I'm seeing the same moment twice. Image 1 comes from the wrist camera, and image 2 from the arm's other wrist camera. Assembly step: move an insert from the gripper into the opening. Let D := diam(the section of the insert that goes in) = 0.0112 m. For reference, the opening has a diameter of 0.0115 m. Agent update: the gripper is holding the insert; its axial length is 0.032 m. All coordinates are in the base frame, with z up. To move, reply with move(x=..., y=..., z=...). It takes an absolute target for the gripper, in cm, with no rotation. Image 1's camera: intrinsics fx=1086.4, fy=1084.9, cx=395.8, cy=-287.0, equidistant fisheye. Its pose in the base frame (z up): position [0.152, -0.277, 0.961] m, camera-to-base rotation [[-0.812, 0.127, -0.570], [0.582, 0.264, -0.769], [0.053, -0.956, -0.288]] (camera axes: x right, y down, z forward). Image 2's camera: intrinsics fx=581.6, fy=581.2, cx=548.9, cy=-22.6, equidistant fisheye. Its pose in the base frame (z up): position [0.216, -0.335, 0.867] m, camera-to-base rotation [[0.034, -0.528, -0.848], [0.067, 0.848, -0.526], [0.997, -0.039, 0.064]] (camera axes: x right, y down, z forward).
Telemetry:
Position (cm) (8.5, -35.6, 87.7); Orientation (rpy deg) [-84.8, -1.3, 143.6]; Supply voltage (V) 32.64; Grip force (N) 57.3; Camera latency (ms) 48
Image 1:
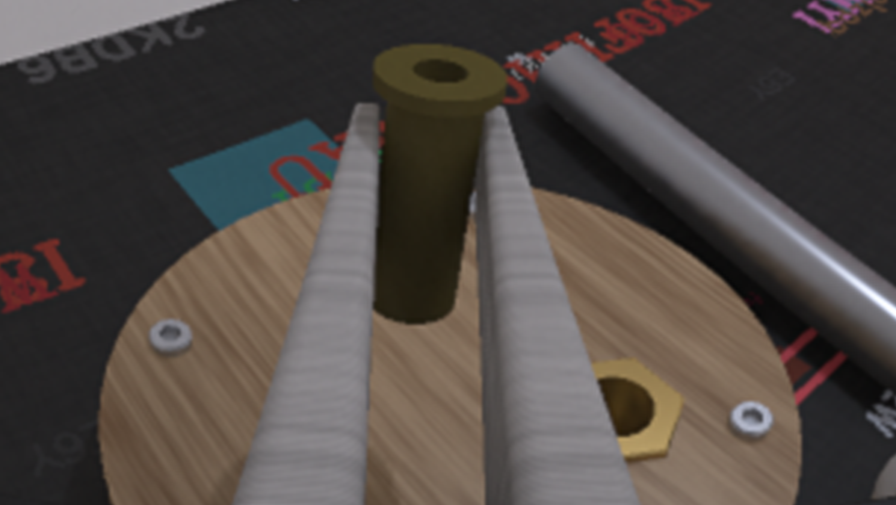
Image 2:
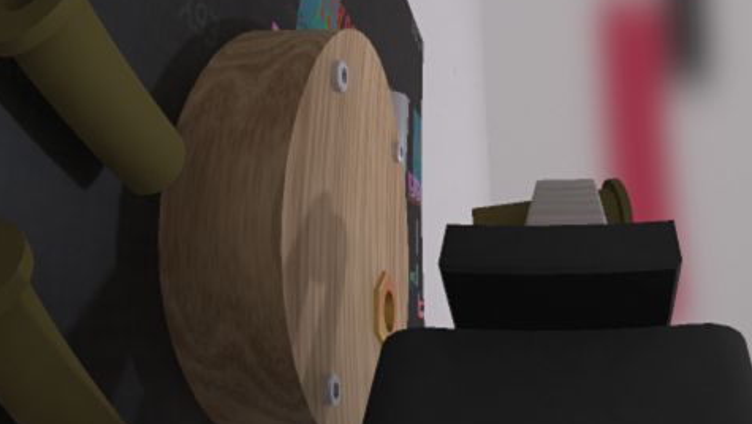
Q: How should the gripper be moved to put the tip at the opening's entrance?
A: move(x=6.0, y=-33.9, z=85.2)
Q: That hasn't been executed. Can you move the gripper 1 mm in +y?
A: move(x=8.5, y=-35.5, z=87.7)
